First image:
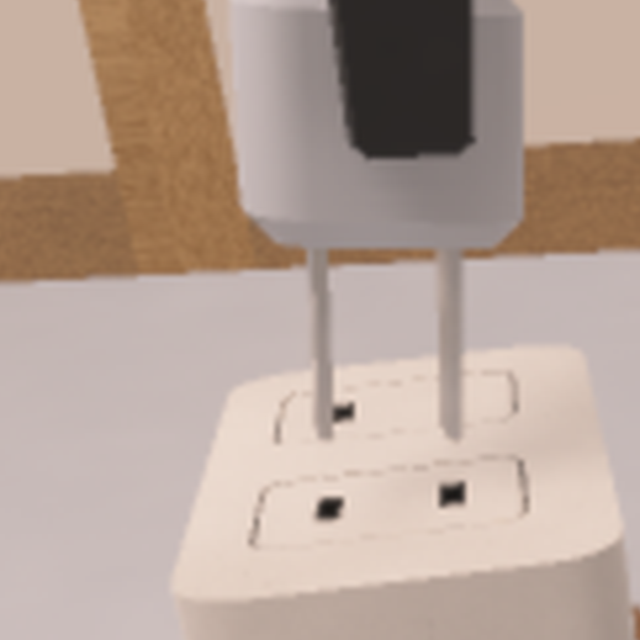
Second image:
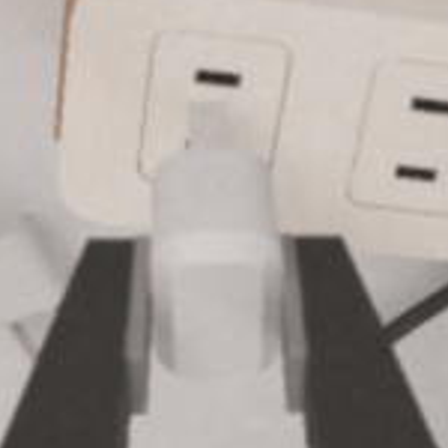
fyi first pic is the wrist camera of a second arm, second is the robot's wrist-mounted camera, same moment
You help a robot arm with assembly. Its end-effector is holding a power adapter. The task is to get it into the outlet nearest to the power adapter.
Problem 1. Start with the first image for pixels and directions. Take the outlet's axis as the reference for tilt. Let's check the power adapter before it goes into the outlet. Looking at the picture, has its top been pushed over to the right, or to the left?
Right

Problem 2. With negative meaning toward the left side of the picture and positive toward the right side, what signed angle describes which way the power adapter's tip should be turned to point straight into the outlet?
+8°

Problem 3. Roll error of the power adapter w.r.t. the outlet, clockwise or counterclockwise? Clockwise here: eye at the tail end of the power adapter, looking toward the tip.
Counterclockwise

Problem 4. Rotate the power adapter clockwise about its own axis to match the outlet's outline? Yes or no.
Yes
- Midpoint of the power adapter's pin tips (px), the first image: [387, 434]
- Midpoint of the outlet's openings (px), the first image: [391, 501]
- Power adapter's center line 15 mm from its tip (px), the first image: [384, 279]
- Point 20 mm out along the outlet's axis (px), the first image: [356, 302]
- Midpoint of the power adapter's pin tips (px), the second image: [207, 137]
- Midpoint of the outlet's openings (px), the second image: [212, 114]
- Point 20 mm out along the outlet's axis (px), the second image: [214, 171]
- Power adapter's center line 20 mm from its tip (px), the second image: [212, 216]
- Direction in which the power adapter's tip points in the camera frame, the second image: [-0.03, -0.64, 0.77]
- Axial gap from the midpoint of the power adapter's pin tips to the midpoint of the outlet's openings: 0.7 cm
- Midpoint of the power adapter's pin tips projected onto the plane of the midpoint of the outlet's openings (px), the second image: [207, 118]
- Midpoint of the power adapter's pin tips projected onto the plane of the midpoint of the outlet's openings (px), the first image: [399, 502]

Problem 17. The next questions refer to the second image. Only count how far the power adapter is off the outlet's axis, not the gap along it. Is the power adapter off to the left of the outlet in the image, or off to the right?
It's off to the left.

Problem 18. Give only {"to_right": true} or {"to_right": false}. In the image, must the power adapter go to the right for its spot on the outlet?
{"to_right": true}
